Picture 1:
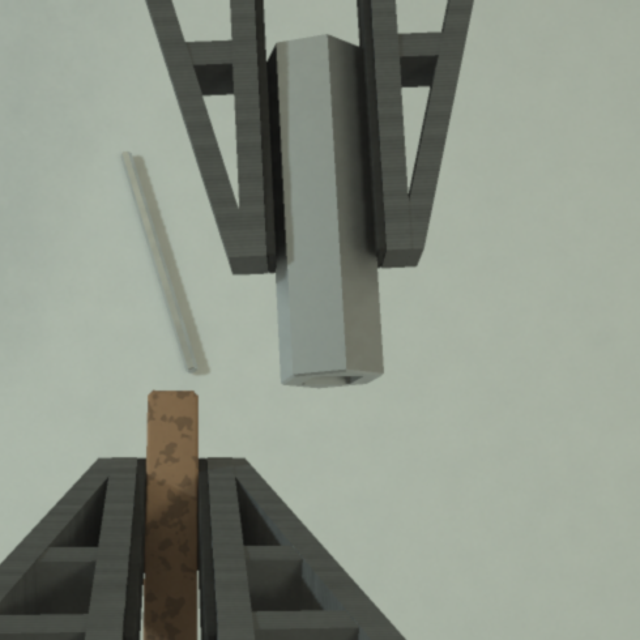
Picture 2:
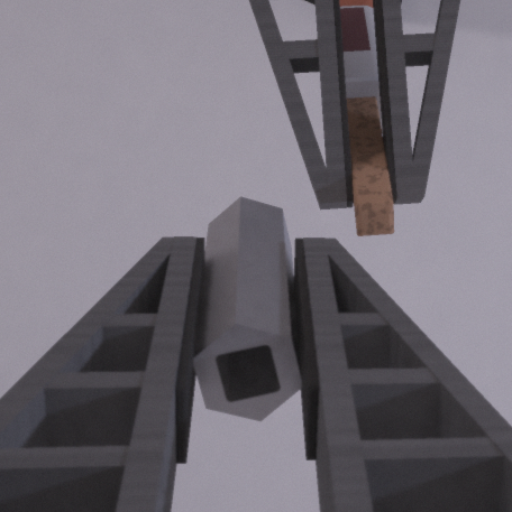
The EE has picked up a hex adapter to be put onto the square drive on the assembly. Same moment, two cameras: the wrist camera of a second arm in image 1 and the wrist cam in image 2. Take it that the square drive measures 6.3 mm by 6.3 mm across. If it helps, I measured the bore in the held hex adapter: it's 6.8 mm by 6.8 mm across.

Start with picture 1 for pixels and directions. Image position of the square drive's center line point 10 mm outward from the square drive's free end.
(173, 326)
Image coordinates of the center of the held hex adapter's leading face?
(331, 380)
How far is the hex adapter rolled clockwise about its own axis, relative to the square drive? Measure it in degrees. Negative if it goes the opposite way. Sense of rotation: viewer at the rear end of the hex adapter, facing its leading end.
-7.3
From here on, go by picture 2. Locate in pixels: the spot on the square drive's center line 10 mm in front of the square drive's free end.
(380, 258)
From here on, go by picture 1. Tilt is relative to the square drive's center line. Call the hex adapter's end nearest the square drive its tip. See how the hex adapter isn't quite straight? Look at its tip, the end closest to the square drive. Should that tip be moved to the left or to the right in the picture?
Left
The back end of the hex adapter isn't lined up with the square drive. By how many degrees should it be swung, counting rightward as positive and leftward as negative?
+1.6°
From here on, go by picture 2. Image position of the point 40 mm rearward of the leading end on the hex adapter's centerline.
(248, 354)
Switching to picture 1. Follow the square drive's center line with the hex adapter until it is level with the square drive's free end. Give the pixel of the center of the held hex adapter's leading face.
(332, 396)
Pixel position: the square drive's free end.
(173, 397)
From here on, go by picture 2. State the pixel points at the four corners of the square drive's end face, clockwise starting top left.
(359, 210), (390, 208), (391, 234), (360, 236)
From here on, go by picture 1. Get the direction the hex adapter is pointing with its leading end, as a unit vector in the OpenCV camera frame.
[0.05, 0.99, -0.16]
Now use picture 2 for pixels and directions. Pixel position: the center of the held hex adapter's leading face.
(250, 235)
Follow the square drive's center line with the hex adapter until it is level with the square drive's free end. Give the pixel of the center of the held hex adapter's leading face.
(250, 227)
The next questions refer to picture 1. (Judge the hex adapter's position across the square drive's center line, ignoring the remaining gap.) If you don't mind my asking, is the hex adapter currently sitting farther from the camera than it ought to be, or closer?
farther
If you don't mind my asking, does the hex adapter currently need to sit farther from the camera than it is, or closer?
closer
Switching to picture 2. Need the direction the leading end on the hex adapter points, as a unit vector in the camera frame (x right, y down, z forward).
[-0.14, -0.34, 0.93]
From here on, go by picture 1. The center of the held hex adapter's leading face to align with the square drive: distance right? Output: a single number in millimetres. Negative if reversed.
-20.5
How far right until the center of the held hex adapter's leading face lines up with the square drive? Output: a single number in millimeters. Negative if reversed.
-20.5
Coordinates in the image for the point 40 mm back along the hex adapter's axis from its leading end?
(315, 89)
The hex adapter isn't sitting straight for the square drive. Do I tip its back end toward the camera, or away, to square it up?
Away
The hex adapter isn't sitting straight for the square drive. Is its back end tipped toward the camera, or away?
Toward
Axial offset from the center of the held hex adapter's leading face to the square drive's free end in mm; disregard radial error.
2.2 mm
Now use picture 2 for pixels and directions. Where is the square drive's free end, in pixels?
(375, 222)
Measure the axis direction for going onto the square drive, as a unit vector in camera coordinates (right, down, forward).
[-0.10, -0.54, 0.83]
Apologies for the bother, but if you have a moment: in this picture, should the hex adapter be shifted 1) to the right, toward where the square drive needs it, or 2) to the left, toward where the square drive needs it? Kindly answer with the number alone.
1
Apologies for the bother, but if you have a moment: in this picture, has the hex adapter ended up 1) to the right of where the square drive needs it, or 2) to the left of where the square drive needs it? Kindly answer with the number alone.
2
